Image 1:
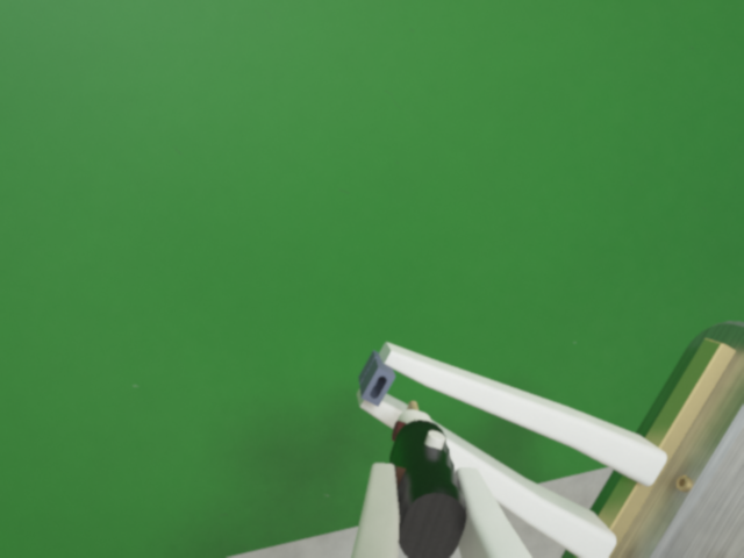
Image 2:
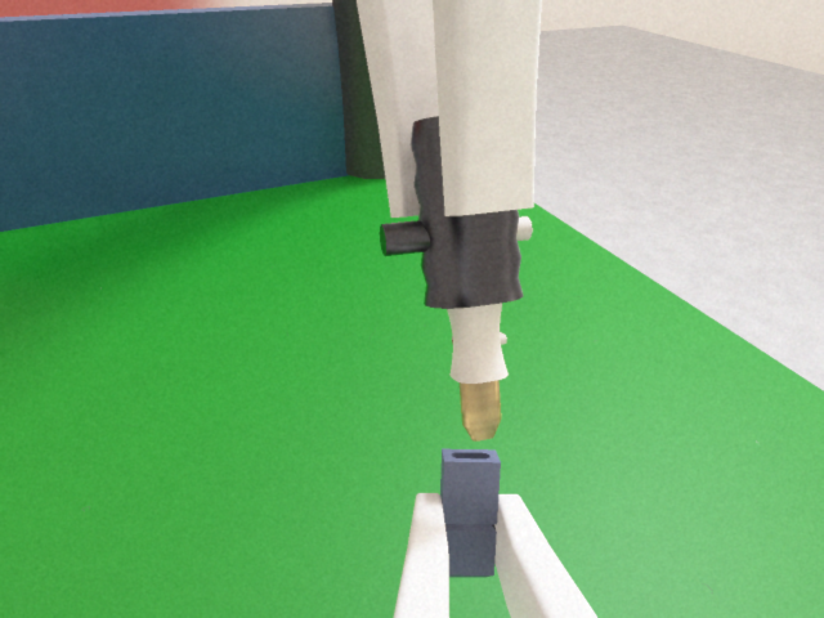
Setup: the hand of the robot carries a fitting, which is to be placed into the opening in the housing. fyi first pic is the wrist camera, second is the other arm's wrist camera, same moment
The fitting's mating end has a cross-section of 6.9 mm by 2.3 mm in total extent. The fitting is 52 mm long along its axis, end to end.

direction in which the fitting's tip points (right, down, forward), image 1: [0.00, -0.20, 0.98]
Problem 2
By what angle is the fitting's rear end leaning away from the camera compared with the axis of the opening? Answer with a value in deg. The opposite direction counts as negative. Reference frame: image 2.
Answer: -1
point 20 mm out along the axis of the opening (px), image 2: (475, 350)
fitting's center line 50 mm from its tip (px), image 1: (431, 523)
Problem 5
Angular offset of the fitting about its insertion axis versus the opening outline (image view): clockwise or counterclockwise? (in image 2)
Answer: counterclockwise
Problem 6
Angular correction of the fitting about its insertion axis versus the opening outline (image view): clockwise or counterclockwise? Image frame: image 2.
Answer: clockwise
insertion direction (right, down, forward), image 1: [-0.05, -0.10, 0.99]
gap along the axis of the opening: 7.1 mm
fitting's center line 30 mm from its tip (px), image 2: (470, 261)
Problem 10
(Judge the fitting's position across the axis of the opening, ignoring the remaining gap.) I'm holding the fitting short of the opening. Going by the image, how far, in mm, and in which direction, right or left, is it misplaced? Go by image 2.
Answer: 2.0 mm, right
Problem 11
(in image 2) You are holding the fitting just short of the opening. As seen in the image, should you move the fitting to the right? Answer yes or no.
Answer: No
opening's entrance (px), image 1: (378, 387)
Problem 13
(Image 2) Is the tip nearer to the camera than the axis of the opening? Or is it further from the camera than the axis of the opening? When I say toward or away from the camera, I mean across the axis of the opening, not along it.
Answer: nearer
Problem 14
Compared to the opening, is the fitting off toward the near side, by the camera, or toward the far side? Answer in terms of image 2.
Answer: Toward the near side, 8.7 mm.
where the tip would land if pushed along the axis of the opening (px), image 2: (480, 477)
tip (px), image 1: (409, 407)
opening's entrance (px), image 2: (470, 455)
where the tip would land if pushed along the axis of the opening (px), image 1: (406, 399)
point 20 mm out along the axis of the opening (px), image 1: (384, 410)
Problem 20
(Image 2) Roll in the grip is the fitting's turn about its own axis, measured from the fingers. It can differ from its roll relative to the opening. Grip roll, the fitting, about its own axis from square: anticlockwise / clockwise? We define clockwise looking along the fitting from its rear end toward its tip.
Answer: clockwise
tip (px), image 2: (483, 438)
